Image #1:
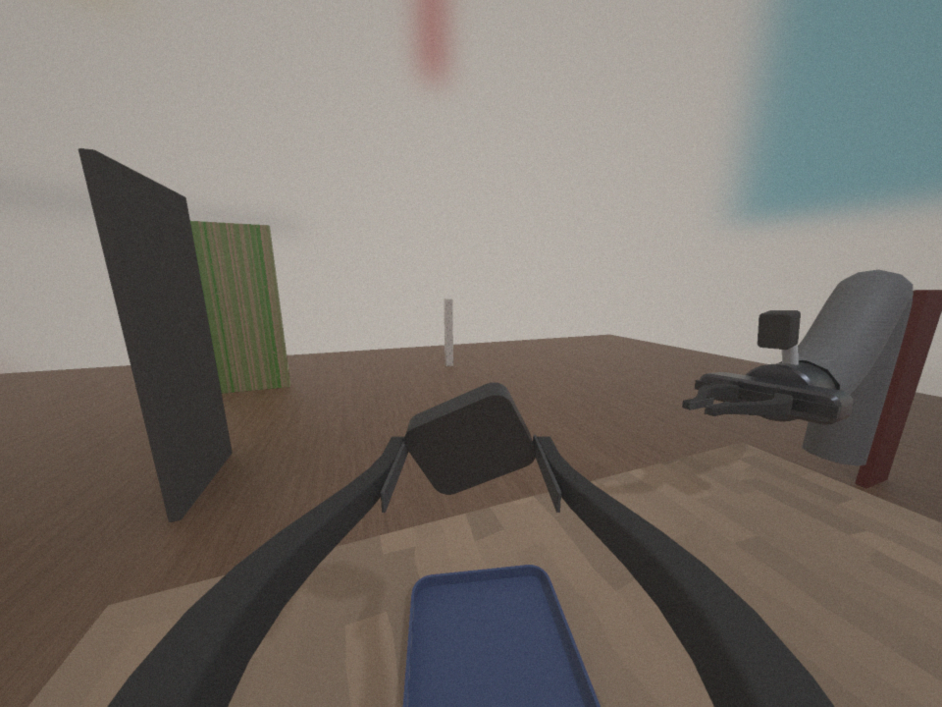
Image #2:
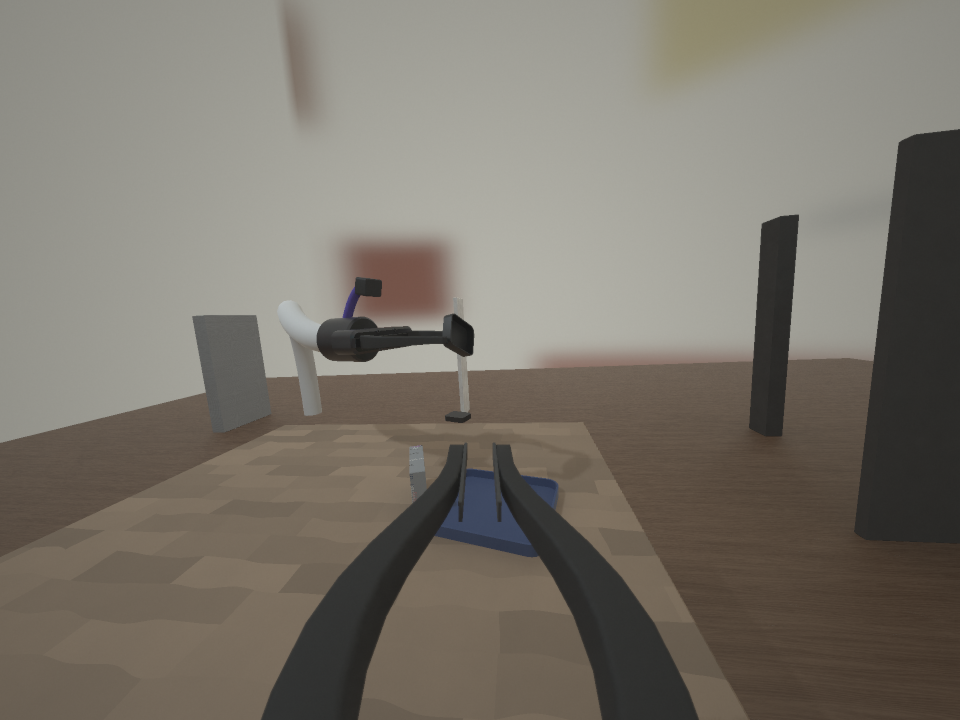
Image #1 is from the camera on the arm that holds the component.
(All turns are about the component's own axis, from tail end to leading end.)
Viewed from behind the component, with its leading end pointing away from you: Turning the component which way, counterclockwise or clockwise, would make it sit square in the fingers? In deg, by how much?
Clockwise, 26°
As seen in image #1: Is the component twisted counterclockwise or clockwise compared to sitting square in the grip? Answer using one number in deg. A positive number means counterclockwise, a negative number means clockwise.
+26
